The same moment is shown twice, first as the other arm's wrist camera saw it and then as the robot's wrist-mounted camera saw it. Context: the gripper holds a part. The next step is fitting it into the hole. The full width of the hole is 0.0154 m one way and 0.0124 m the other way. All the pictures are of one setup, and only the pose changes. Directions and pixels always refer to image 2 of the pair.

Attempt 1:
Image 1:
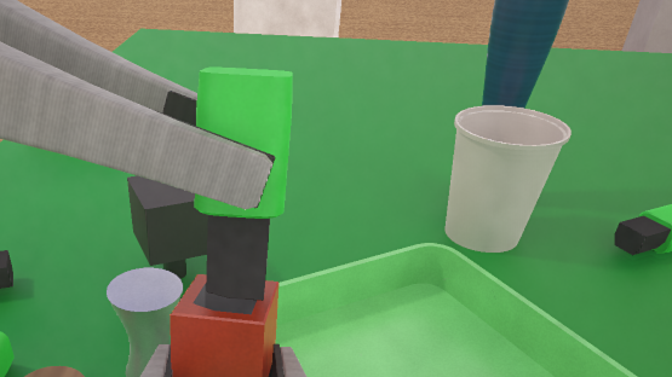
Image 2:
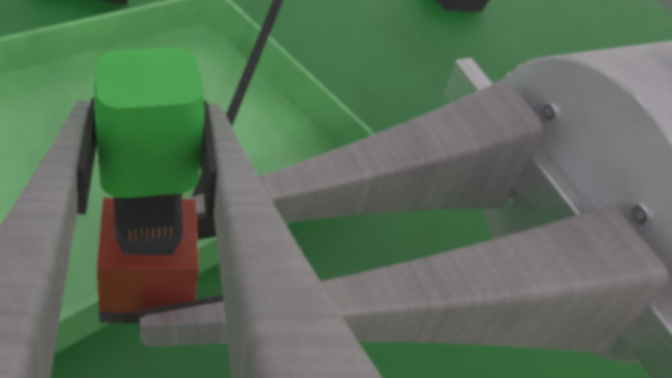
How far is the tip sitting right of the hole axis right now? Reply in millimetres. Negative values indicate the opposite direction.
-0.3
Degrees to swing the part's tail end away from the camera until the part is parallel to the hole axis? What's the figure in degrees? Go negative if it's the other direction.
-1

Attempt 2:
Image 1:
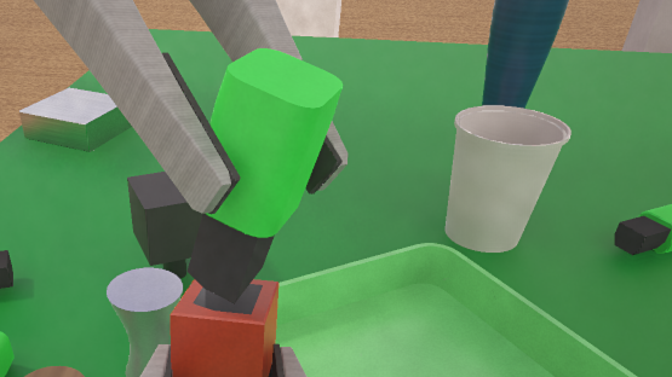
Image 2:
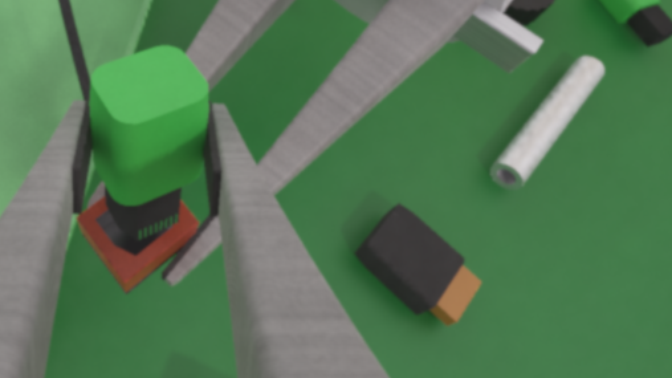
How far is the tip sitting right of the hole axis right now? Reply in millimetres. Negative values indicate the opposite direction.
1.8
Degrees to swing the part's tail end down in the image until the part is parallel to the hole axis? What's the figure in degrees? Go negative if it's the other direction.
21

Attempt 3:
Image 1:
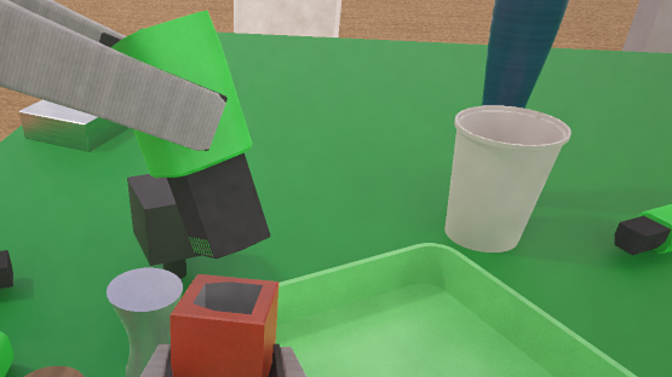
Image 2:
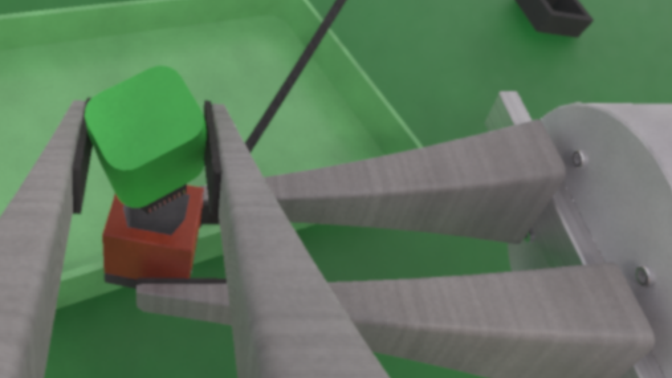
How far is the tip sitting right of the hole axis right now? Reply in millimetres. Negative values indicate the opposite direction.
-0.1
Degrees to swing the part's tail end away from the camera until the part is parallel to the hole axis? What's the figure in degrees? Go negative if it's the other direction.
20

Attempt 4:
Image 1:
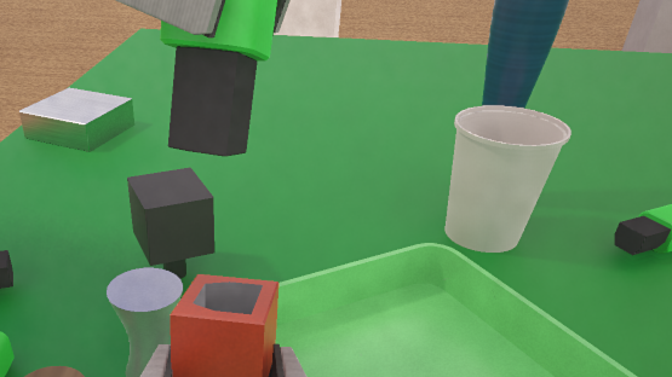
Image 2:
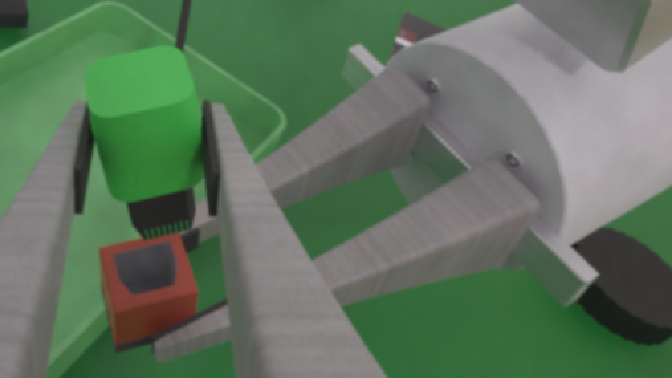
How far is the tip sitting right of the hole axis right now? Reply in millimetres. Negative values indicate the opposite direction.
3.1
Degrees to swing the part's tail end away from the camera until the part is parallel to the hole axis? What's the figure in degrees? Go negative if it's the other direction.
-2
